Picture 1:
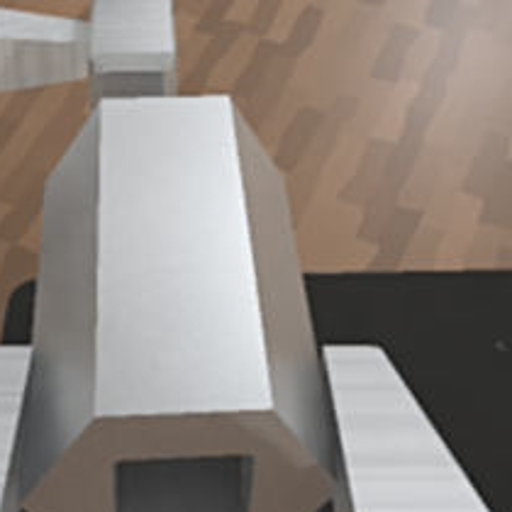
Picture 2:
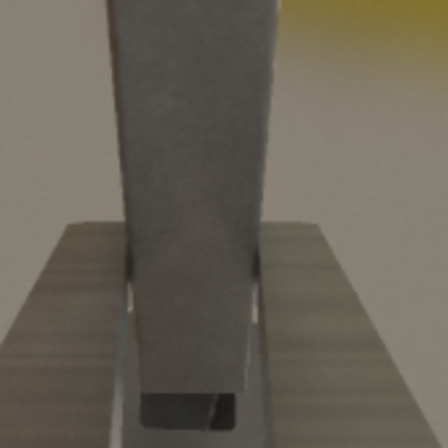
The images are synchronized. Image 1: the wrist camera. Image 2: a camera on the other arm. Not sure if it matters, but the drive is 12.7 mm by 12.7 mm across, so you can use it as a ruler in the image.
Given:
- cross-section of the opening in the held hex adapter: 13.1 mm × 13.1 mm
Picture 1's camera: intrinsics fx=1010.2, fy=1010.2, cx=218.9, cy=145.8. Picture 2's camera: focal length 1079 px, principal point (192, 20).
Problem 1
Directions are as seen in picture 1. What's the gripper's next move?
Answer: Swing the held hex adapter's tail end 5° closer to the camera, pivoting on its leading end. Move the held hex adapter 4 mm left and 1 mm closer to the camera. Then slide it straight on.
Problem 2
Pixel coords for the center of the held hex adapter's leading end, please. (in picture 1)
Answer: (165, 178)
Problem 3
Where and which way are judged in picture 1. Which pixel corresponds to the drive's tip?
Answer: (132, 97)
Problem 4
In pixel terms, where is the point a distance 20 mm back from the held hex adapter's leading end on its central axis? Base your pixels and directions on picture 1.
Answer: (171, 294)
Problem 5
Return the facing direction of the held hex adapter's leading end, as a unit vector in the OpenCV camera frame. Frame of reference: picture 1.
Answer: [-0.08, -0.64, 0.77]
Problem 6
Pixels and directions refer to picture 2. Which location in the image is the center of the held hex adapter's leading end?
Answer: (187, 382)
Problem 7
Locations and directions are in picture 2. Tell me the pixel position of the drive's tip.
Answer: (192, 350)
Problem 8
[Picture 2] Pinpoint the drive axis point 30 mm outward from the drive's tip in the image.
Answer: (192, 443)
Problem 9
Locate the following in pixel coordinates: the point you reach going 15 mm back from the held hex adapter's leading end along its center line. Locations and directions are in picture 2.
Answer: (179, 424)
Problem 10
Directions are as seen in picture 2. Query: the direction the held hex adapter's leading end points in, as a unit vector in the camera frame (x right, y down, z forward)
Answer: [0.09, -0.66, -0.74]
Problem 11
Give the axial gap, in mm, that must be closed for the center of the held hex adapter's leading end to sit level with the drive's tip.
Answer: 19 mm
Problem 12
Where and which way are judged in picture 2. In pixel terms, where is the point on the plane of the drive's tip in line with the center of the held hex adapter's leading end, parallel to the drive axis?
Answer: (187, 319)
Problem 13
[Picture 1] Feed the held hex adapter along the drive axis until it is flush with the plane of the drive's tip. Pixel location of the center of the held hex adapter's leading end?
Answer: (161, 100)
